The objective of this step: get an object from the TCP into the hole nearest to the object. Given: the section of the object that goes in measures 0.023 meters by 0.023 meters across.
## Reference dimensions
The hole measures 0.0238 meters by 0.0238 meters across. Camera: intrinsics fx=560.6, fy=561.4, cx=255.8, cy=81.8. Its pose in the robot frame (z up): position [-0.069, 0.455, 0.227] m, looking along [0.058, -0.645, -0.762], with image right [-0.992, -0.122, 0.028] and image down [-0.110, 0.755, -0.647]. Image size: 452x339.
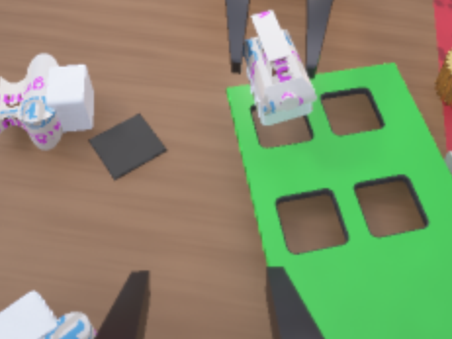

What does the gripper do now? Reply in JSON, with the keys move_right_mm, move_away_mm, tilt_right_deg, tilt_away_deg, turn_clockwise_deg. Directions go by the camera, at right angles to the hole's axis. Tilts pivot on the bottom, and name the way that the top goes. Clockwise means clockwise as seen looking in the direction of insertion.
{"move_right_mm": 0.9, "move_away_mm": -2.8, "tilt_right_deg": 10, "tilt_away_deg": -1, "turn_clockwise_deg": 2}

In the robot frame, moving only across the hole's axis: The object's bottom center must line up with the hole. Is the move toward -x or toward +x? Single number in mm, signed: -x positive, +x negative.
0.9

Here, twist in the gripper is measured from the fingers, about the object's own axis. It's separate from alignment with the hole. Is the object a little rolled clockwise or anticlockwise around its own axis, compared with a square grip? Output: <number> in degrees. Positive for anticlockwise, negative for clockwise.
19

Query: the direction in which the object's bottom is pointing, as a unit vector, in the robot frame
[-0.17, 0.02, -0.99]

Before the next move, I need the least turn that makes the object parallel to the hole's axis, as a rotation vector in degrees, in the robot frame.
[-1, -10, 0]

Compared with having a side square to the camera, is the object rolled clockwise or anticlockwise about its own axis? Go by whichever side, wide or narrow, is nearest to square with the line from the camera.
Anticlockwise

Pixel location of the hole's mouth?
(281, 122)

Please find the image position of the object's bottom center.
(281, 101)

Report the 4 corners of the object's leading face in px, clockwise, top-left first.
(251, 90), (297, 77), (312, 112), (264, 126)

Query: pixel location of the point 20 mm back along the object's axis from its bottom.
(276, 70)

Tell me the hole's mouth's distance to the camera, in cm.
25.5 cm

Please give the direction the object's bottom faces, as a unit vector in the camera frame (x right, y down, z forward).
[0.14, 0.67, 0.73]

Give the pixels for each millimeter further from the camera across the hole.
1.8

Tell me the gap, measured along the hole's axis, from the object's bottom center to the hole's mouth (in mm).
11.2

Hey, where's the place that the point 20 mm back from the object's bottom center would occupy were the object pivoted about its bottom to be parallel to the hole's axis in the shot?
(284, 71)

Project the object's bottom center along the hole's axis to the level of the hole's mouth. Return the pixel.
(280, 116)
